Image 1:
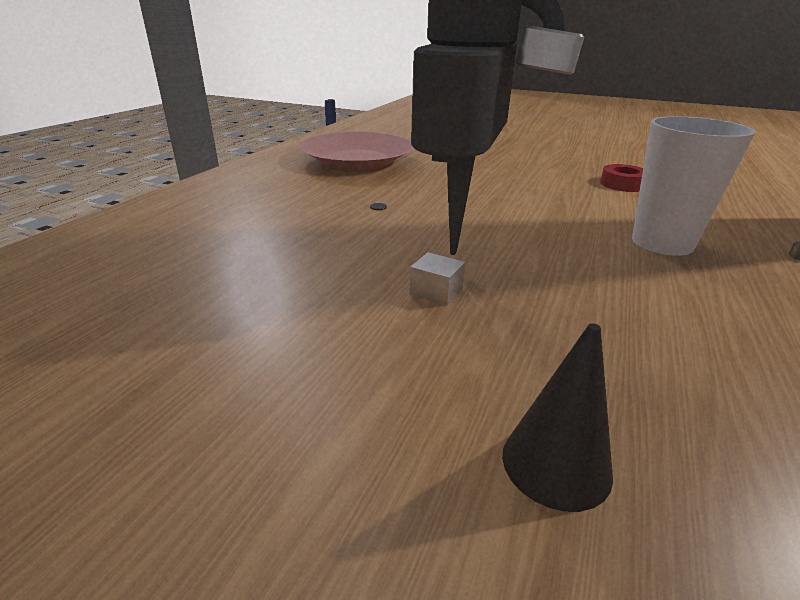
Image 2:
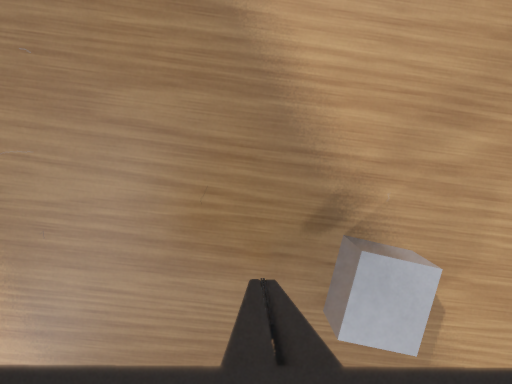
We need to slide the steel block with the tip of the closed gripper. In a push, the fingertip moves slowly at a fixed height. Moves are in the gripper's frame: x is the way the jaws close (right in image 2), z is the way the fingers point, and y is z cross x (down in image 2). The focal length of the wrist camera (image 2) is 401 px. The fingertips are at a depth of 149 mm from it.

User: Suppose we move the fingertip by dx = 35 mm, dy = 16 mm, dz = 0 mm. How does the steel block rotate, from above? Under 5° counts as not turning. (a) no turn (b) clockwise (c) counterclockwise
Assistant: c

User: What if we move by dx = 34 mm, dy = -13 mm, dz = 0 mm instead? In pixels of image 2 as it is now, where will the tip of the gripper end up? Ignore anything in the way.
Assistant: (353, 252)
